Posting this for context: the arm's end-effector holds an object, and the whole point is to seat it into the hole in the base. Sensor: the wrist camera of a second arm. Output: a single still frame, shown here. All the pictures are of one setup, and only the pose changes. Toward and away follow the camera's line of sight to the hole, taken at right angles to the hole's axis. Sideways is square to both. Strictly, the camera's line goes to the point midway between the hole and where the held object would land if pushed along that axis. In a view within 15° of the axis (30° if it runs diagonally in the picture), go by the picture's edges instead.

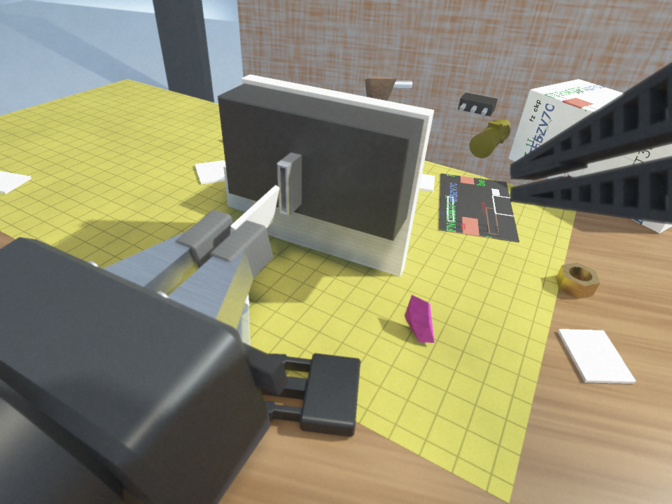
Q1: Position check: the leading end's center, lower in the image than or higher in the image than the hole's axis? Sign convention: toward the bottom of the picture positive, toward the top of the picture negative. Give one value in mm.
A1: 2
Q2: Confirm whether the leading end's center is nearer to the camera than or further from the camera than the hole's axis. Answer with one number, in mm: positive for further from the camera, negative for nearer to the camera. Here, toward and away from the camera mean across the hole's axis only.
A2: 2
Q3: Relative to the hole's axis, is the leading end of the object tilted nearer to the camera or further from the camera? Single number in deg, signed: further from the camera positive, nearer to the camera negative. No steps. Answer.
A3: -8.8
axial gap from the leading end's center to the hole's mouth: 9 mm

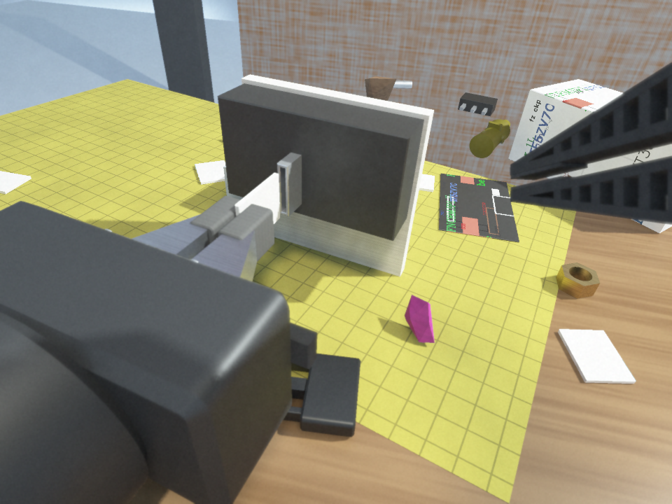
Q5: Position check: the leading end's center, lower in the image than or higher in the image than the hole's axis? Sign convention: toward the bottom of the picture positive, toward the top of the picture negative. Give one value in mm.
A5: 0
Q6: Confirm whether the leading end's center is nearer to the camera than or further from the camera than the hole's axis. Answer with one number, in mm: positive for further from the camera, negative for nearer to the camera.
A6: 0
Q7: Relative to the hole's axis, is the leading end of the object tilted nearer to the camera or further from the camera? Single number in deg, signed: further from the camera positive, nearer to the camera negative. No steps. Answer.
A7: 0.0
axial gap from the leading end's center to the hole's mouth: 5 mm

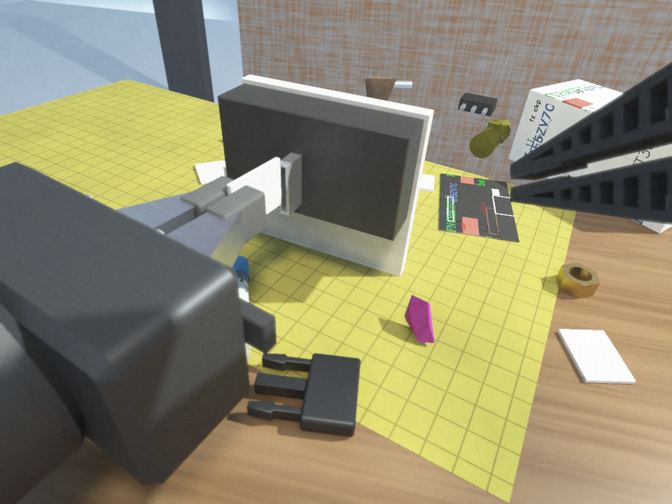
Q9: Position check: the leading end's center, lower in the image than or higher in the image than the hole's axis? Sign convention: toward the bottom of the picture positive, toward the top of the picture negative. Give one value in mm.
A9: -5
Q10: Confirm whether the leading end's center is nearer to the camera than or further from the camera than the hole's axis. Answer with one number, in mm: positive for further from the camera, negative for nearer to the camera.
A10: -5
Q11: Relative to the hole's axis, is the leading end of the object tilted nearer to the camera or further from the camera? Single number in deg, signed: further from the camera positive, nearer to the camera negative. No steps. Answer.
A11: -5.5
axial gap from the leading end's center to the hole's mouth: 4 mm

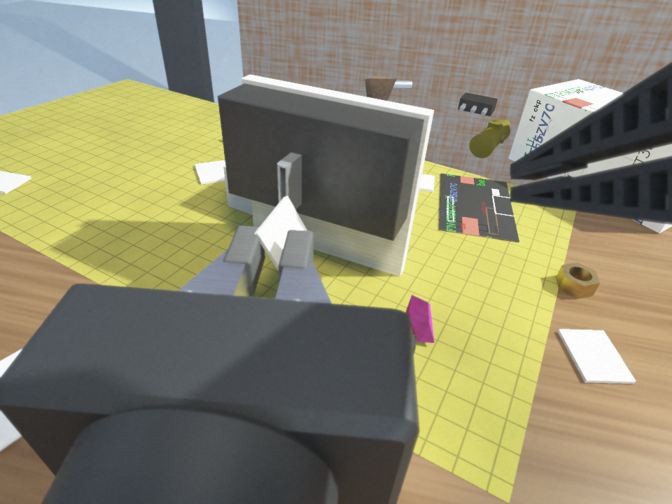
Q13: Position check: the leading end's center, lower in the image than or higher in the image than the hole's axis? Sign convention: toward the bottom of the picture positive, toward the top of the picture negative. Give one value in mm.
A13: 14
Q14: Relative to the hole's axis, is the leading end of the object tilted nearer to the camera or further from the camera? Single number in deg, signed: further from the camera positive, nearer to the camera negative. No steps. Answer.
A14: 4.0
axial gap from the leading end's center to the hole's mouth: 5 mm

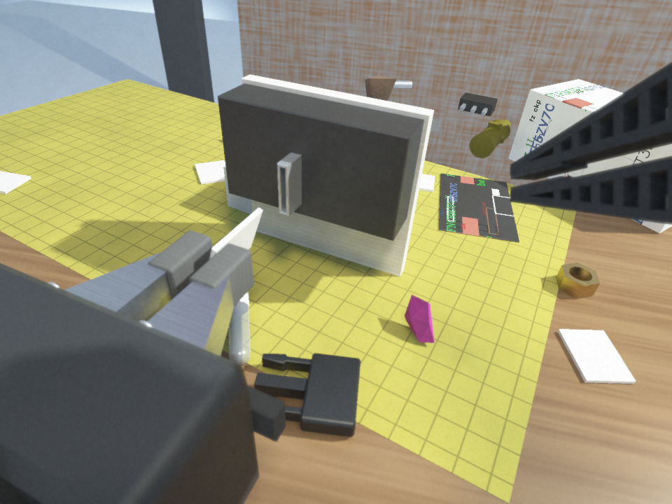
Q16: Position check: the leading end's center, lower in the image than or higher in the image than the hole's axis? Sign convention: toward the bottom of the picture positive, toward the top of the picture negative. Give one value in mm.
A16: 4
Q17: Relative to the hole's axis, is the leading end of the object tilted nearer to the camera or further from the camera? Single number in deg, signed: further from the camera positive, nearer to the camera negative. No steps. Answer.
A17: -1.0
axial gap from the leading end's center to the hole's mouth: 28 mm
